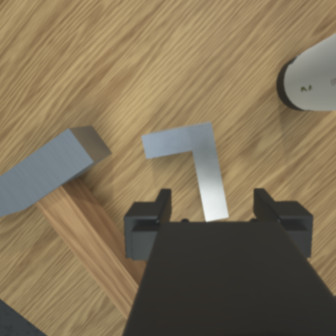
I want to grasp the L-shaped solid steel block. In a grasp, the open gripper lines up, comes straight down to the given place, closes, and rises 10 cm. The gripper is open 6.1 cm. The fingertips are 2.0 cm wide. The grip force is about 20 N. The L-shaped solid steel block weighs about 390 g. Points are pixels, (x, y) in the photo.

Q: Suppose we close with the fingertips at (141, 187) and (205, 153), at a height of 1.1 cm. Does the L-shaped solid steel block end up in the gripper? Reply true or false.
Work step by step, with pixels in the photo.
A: Way in: a finger hits the L-shaped solid steel block at (214, 168).
Answer: false
